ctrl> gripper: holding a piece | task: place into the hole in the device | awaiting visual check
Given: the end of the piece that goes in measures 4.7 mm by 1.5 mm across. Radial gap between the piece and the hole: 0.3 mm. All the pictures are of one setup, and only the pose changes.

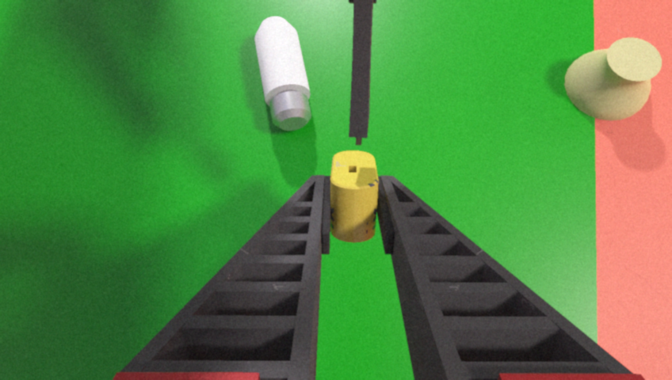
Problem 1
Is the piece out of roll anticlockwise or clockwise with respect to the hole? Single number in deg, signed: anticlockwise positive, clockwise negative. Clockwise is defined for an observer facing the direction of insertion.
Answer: -4

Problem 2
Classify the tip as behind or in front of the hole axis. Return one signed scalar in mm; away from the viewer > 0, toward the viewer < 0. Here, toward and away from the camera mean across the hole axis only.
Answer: -1.1

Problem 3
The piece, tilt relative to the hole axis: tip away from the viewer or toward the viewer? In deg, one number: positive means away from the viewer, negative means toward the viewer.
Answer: 13
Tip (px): [359, 141]
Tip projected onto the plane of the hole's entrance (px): [358, 170]
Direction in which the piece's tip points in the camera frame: [0.00, 0.80, 0.60]
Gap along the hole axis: 8.4 mm

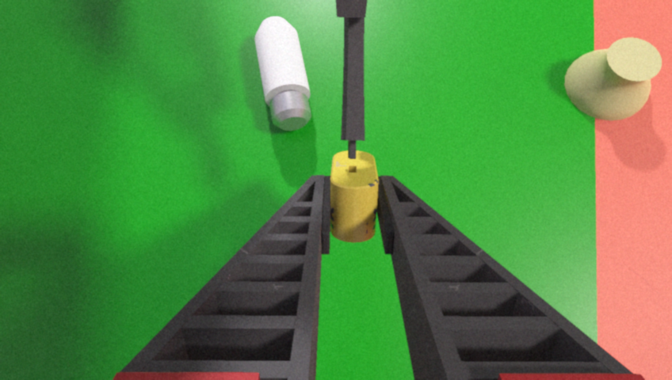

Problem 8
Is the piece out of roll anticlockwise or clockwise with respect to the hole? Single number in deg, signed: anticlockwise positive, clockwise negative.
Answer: 6

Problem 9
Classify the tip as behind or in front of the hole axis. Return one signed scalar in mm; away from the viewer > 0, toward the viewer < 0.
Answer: -6.0

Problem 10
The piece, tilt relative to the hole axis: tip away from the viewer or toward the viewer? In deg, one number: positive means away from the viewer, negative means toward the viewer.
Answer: -16
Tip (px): [351, 158]
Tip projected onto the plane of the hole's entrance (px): [351, 176]
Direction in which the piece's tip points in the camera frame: [-0.01, 0.99, 0.14]
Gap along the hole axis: 5.2 mm

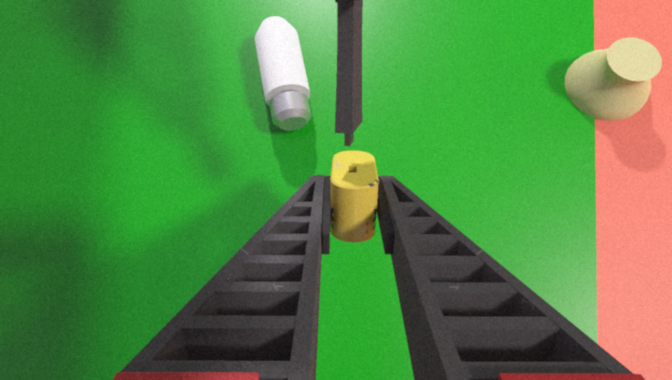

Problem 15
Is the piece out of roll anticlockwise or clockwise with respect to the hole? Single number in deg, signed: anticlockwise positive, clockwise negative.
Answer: -13

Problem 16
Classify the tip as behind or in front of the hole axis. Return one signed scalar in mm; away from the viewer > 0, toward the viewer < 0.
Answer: 0.1

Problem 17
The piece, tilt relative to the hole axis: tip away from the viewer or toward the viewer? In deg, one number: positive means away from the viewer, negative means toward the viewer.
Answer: 0
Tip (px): [349, 143]
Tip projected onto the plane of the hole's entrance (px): [348, 168]
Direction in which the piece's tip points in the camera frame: [0.00, 0.91, 0.41]
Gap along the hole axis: 7.2 mm

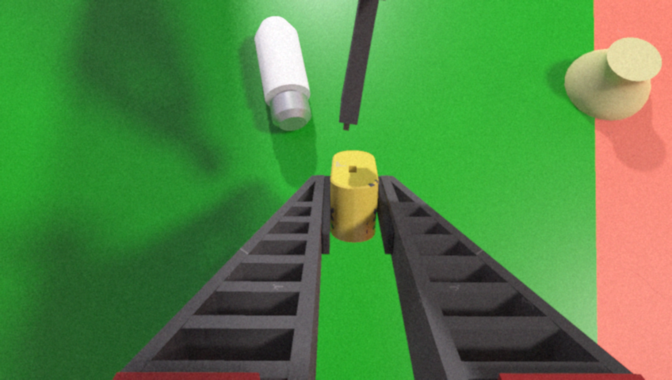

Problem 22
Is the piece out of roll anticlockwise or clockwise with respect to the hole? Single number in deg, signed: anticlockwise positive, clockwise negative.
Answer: 0

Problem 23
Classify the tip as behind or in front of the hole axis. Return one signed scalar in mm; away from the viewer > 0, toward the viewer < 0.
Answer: -0.2

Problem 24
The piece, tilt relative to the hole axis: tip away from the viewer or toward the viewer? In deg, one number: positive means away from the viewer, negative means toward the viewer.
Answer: 17
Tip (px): [346, 125]
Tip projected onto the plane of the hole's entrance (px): [345, 168]
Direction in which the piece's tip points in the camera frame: [-0.13, 0.74, 0.66]
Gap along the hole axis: 12.2 mm
